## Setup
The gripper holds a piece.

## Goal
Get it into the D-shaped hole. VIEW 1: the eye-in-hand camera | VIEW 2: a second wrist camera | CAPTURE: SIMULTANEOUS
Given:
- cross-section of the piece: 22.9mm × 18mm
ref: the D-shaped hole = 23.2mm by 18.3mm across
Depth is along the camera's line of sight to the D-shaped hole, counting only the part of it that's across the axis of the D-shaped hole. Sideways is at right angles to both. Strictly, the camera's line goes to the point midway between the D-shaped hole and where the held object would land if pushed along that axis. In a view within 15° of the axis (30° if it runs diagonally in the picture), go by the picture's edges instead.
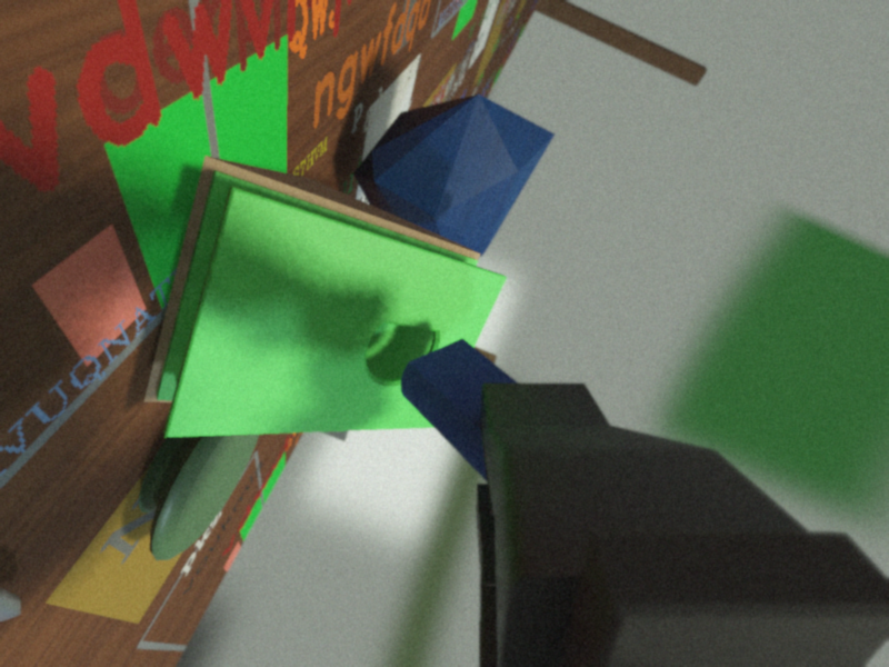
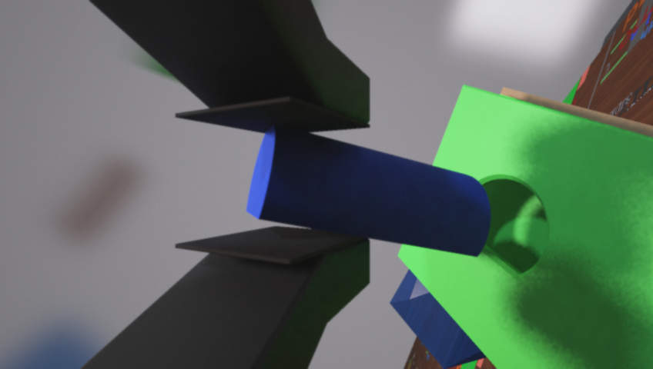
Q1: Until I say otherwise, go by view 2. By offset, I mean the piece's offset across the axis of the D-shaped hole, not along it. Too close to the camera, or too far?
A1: Too far.
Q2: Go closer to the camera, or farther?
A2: Closer.
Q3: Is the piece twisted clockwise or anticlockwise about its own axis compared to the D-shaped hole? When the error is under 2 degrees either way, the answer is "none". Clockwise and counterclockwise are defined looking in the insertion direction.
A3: Anticlockwise
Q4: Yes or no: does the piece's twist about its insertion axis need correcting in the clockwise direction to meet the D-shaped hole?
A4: Yes
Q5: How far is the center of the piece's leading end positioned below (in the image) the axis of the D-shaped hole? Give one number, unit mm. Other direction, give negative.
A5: -0.9
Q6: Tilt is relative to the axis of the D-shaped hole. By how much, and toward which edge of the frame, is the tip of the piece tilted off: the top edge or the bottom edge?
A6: 8° toward the bottom edge
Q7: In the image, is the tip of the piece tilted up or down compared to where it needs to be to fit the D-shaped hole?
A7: down
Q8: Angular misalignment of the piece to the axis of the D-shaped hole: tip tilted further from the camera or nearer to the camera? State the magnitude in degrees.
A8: Nearer, 6 degrees
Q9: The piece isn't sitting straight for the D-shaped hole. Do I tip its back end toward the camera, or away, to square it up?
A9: Toward
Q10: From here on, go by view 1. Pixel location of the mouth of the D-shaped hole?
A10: [404, 349]
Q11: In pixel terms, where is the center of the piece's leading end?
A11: [434, 367]
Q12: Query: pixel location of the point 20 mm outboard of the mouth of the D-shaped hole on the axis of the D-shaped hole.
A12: [443, 386]
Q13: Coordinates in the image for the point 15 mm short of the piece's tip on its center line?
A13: [471, 401]
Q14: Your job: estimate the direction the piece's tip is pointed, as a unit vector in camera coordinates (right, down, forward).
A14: [-0.64, -0.53, 0.55]
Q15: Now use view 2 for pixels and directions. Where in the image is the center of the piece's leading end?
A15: [452, 221]
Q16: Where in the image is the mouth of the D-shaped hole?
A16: [496, 226]
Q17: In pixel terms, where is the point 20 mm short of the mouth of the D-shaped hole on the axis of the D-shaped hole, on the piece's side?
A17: [432, 224]
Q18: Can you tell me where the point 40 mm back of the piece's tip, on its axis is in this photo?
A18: [287, 187]
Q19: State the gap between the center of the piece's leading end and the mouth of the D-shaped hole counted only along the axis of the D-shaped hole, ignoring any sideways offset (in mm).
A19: 11.2 mm
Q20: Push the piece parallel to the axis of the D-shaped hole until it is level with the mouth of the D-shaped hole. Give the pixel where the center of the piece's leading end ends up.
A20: [486, 222]
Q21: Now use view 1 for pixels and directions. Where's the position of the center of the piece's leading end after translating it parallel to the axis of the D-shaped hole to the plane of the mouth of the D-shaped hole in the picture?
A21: [413, 348]
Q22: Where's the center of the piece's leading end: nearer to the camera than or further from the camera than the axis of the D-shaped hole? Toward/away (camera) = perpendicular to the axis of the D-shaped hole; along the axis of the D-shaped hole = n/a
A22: Further
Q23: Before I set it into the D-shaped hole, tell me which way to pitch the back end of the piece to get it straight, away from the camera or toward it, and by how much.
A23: Toward the camera by 10°
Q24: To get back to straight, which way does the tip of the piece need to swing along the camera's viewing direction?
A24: Away from the camera
